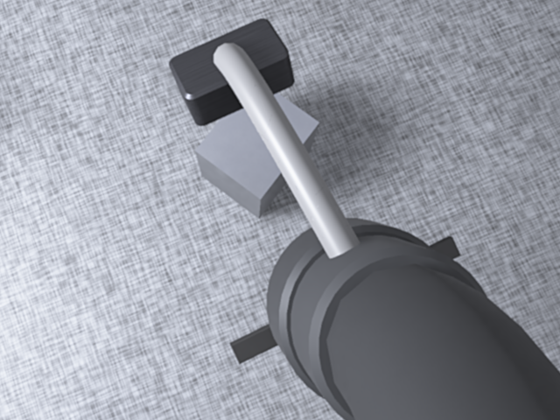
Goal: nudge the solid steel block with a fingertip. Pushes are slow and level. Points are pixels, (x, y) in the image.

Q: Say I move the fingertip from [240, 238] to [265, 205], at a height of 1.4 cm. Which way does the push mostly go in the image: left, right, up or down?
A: up

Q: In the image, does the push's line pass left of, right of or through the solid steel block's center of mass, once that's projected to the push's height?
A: Right of it

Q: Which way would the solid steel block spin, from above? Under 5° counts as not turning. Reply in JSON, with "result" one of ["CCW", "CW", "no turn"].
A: {"result": "CCW"}
